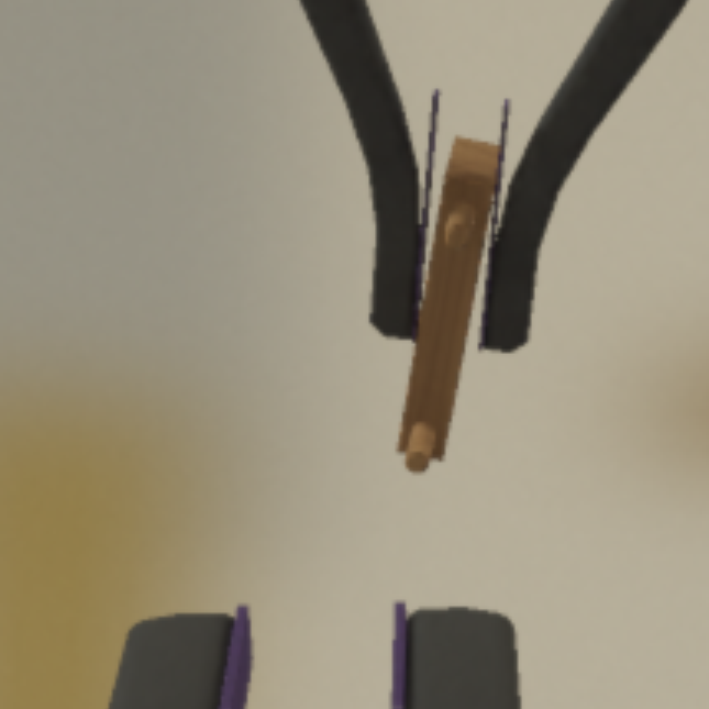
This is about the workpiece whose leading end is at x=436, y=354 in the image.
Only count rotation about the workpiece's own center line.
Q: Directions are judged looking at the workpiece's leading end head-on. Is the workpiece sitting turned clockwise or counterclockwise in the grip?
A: clockwise
